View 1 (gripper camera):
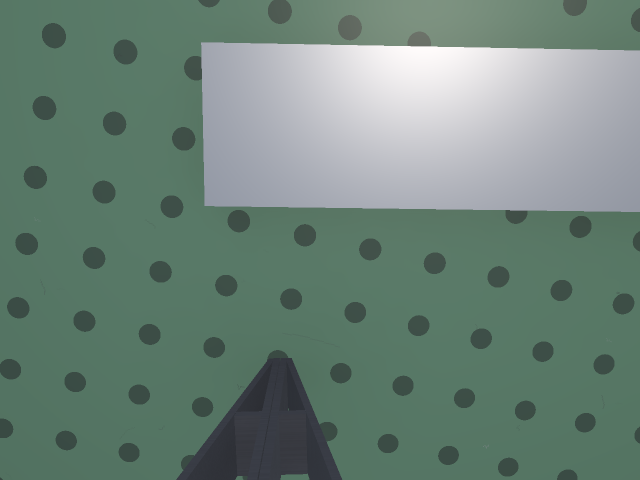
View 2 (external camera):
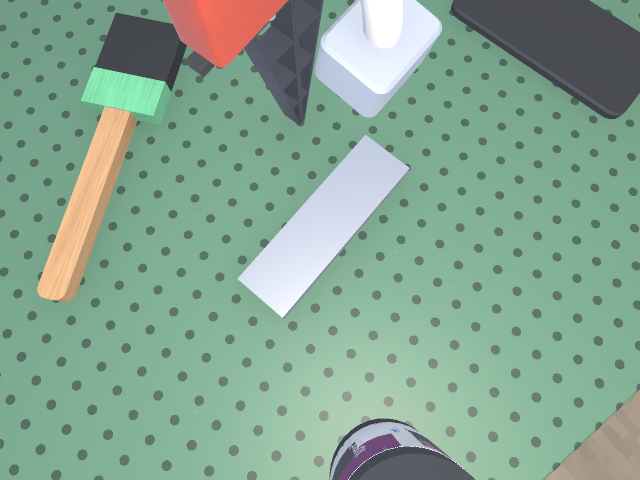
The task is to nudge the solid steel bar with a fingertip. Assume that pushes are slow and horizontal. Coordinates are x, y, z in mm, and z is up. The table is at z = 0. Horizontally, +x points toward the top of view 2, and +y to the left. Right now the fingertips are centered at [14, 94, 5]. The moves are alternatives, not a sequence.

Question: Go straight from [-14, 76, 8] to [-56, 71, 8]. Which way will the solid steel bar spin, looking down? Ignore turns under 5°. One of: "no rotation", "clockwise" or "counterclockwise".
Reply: clockwise

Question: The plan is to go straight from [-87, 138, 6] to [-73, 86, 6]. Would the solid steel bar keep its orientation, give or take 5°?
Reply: No.

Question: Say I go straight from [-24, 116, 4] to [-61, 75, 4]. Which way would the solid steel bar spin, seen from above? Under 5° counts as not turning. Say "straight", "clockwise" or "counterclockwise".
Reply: straight
